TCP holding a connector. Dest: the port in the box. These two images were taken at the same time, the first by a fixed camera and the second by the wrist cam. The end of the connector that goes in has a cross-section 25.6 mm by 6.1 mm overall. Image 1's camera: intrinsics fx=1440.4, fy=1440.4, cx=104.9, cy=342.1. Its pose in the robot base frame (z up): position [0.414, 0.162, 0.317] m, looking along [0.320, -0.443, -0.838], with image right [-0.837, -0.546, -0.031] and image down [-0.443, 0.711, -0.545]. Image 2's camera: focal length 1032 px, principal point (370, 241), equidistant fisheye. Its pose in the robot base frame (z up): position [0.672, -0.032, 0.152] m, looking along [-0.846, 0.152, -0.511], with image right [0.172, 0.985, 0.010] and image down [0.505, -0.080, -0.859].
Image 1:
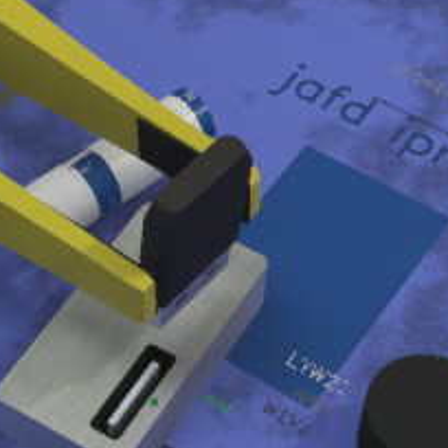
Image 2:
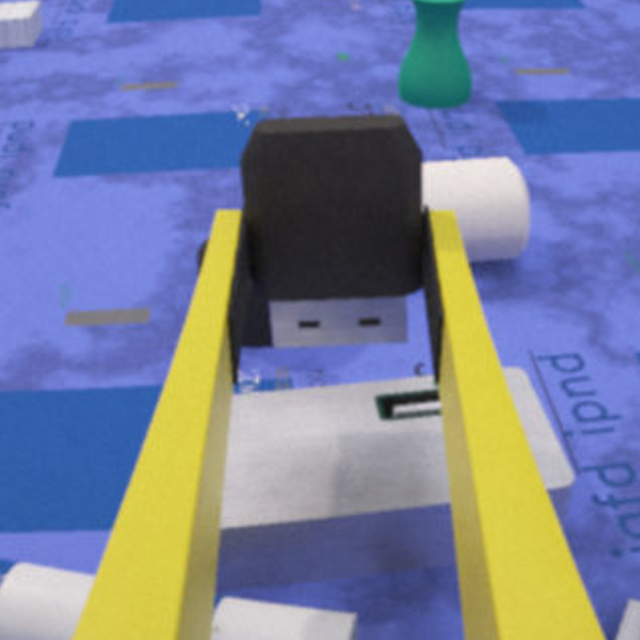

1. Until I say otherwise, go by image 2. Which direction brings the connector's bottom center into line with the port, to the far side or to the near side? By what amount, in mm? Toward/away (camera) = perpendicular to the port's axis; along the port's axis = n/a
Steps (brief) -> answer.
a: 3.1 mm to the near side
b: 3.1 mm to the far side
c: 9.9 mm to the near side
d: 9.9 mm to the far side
Image 2: bottom at (340, 337), port at (444, 401)
Image 1: bottom at (184, 290), port at (133, 391)
Let g be the gap along the axis, d the offset away from image 2's camera, and s the offset to the right in image 2
s ≈ -20.9 mm
In image 2 it looks 10.8 mm out along the axis: 0.77 g + 0.63 d + 0.04 s = 10.8
In image 1 it looks 23.6 mm out along the axis: 0.52 g - 0.61 d - 0.6 s = 23.6
Solving: g = 17.6 mm, d = -3.1 mm
Answer: b
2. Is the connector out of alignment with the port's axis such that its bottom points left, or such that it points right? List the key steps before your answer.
Bottom at (340, 337)
30 mm back along its center line: (332, 196)
If it were straight, that would be at (339, 200)
The difference has a component of 7.2 px left
At about 5.62 px/mm, that's 7.2 / 5.62 = 1.3 mm
Its top leans asin(1.3 / 30) = 2° that way, so its bottom points right
Answer: Right
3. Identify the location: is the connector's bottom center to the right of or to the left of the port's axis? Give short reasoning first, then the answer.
Bottom at (340, 337), port at (444, 401)
Gap along the axis ≈ 17.8 mm
Pushed straight in, it lands at (341, 408)
Its miss has a component of 102.8 px left
Scale that way ≈ 4.92 px/mm
Offset = 102.8 / 4.92 = 20.9 mm
Answer: Left
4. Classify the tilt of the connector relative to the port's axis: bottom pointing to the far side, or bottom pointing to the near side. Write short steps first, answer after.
Bottom at (340, 337)
30 mm back along its center line: (332, 196)
If it were straight, that would be at (339, 200)
The difference has a component of 4.3 px to the far side
At about 2.69 px/mm, that's 4.3 / 2.69 = 1.6 mm
Its top leans asin(1.6 / 30) = 3° that way, so its bottom points to the near side
Answer: Near side
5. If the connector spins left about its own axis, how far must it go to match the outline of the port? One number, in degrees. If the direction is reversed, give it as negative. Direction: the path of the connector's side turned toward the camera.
-8
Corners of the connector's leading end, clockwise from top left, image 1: (139, 316), (208, 251), (227, 265), (159, 330)
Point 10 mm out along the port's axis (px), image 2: (446, 362)
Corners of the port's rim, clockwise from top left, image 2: (379, 398), (500, 384), (508, 403), (384, 417)
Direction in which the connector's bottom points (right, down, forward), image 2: [0.03, 0.89, 0.46]
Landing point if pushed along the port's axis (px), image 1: (183, 331)
